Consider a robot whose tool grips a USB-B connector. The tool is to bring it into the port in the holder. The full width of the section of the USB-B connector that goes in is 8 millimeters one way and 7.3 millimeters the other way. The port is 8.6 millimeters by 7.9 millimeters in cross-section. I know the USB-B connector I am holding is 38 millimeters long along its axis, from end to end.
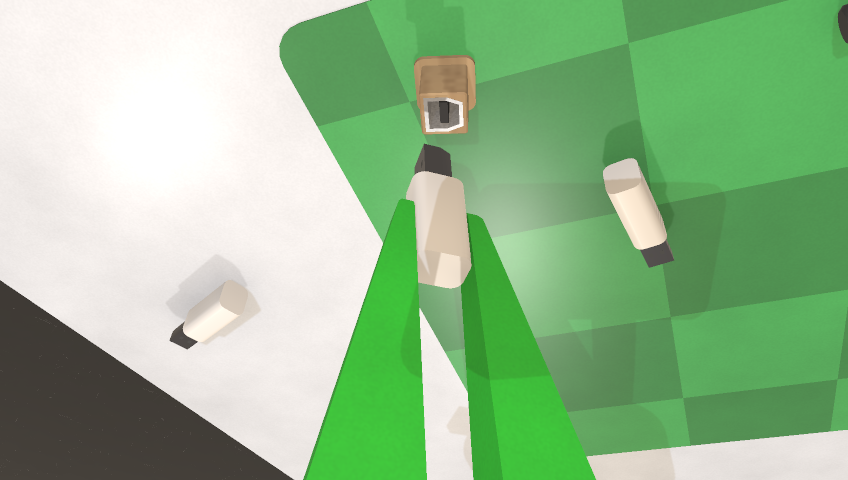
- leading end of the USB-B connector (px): [432, 158]
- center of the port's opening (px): [443, 114]
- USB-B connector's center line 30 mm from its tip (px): [437, 242]
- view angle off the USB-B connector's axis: 38°
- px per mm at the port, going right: 3.9
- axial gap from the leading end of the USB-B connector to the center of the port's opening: 9.7 mm
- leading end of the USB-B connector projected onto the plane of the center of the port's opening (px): [434, 134]

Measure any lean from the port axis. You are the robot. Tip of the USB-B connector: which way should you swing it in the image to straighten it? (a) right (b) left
a

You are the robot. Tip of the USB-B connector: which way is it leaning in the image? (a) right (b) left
b

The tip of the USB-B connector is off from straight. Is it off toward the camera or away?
away

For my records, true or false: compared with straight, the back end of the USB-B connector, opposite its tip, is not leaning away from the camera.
True

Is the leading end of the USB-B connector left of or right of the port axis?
left

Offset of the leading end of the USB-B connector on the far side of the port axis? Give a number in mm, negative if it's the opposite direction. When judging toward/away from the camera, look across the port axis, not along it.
+6.5

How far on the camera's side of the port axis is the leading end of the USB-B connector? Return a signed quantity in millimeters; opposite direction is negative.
-6.5

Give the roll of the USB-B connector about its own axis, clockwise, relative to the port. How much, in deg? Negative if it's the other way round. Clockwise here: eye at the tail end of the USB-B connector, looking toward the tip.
+22

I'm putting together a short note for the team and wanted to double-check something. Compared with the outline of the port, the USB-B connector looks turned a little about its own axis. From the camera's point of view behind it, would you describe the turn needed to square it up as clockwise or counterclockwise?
Counterclockwise
